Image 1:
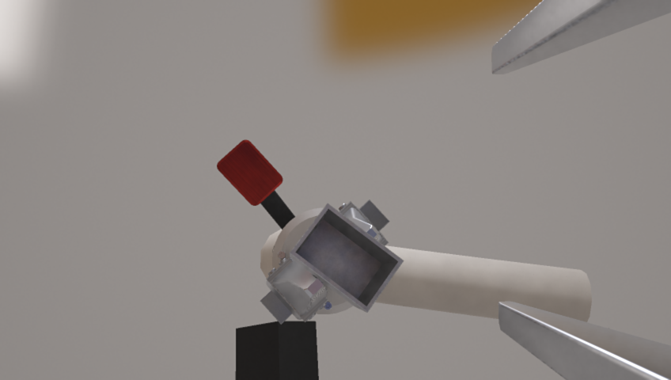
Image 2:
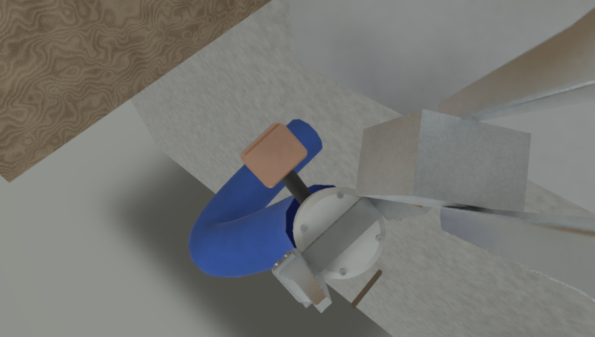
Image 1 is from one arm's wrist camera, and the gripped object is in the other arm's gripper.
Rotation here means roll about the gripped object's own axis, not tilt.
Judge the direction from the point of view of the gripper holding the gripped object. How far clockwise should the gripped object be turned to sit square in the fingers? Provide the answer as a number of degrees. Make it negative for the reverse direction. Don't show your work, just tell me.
-10

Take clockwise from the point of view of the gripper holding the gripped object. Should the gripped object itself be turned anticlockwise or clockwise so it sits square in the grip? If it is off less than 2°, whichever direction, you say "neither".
anticlockwise

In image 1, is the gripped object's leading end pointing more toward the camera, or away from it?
toward

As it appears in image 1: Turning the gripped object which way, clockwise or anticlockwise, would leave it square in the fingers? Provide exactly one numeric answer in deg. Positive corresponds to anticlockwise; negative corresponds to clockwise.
-10

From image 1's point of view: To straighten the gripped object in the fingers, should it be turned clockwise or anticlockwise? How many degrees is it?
clockwise, 10°
